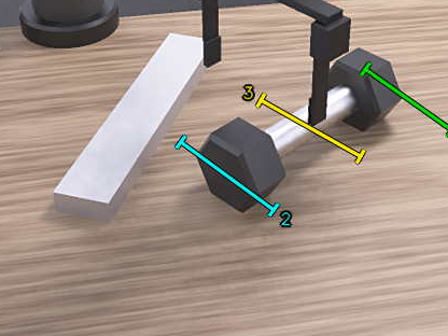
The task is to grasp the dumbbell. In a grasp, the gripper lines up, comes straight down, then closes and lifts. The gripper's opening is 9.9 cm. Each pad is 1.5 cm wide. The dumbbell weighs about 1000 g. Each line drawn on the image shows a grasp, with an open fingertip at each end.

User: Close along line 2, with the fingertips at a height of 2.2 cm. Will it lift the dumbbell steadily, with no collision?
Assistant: No
